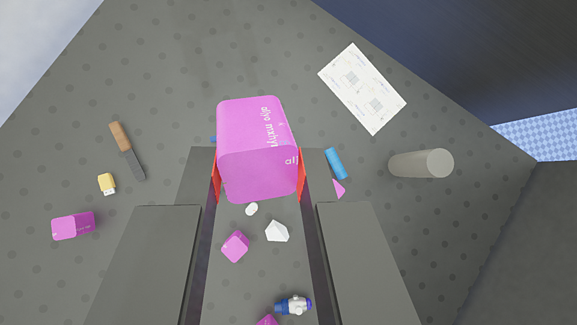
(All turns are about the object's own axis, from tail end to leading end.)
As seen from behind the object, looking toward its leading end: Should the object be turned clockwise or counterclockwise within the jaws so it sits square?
clockwise
